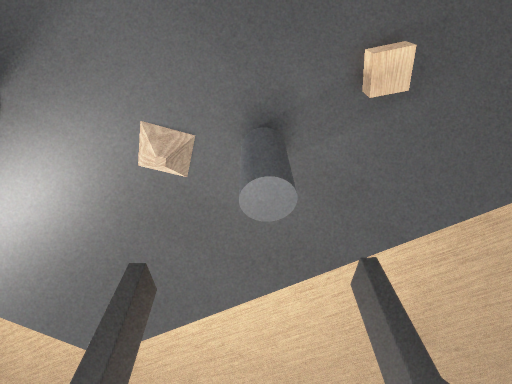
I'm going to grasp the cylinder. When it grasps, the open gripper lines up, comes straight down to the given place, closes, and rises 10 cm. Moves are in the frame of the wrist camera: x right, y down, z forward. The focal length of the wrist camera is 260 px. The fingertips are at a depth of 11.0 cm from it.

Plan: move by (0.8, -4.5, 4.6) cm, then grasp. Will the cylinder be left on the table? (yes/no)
yes

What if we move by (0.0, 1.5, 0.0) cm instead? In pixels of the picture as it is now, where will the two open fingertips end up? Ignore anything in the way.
(151, 312) and (354, 306)

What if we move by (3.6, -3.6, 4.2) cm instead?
(242, 192) and (388, 189)

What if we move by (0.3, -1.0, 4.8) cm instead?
(188, 234) and (330, 231)
